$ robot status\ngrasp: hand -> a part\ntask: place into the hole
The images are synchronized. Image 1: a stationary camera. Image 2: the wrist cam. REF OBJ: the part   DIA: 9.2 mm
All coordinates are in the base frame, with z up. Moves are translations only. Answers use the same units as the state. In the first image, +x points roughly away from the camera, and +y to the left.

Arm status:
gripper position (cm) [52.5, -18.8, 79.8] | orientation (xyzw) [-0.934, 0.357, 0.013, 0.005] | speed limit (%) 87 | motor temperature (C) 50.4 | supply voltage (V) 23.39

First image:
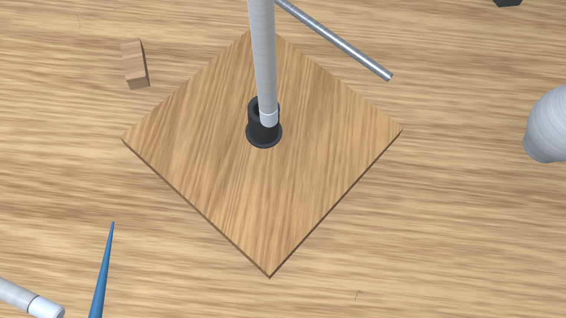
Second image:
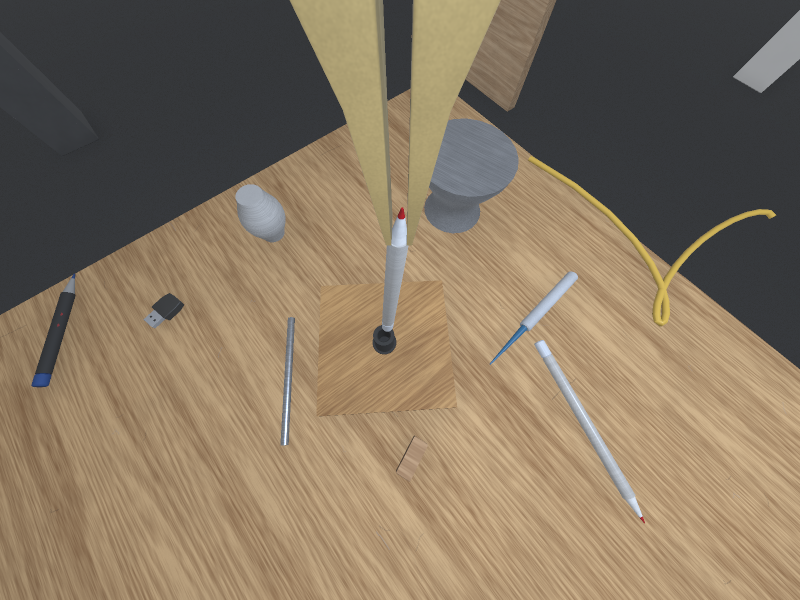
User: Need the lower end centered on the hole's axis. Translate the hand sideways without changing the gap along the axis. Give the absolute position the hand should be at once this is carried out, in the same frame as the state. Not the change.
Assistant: [53.2, -18.4, 79.8]
